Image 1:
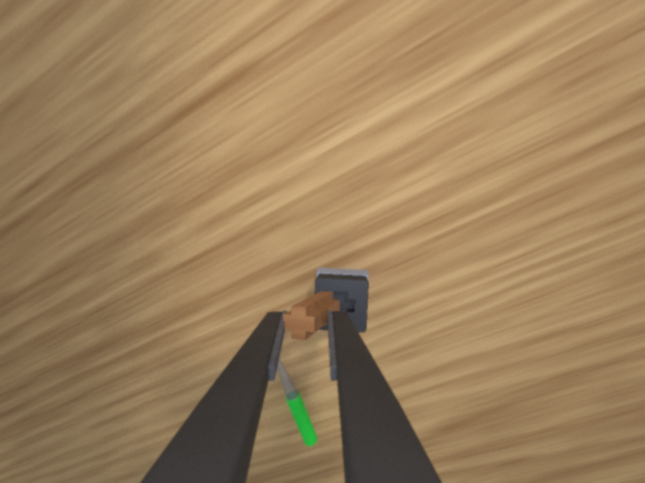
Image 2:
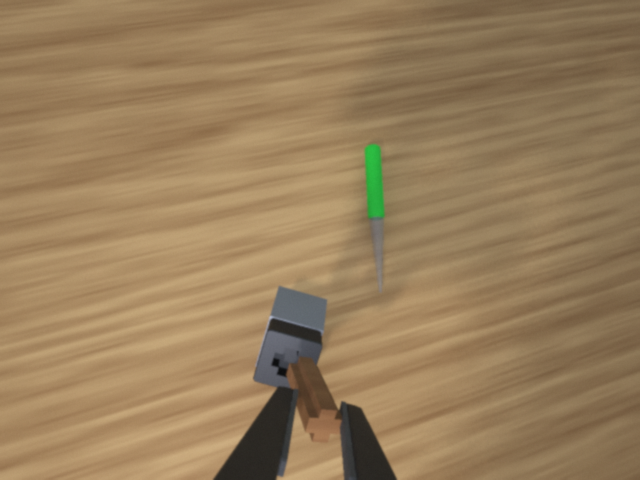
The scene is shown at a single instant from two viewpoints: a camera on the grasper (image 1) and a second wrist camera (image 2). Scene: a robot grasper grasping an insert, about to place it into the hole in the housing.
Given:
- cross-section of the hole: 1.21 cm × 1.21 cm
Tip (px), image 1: (326, 305)
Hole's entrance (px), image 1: (340, 305)
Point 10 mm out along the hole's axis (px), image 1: (340, 310)
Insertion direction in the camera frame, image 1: [0.07, -0.05, 1.00]
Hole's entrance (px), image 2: (287, 363)
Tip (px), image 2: (302, 370)
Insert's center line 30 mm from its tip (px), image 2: (322, 420)
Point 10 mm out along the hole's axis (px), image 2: (286, 375)
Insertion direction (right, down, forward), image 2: [-0.02, -0.15, 0.99]
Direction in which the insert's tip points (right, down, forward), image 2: [-0.25, -0.22, 0.94]
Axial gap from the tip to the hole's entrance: 2.5 mm
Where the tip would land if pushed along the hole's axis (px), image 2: (302, 367)
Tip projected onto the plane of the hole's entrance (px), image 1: (326, 303)
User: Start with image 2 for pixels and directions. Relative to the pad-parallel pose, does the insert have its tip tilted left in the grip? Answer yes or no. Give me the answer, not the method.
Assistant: Yes
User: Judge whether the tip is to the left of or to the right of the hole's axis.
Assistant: Right
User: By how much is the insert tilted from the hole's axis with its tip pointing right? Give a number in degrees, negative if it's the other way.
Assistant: -14
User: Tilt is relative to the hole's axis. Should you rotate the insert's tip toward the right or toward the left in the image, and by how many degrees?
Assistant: Toward the right, 14°
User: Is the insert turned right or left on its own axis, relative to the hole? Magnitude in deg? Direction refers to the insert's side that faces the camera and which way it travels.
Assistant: Left, 2 degrees
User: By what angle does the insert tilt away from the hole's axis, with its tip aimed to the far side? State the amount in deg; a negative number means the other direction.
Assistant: -3
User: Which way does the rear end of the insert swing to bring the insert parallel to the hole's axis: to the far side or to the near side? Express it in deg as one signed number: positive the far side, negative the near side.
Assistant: -3
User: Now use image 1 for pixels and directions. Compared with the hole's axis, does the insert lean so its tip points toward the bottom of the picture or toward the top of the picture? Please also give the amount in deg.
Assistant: Down, 1 degree
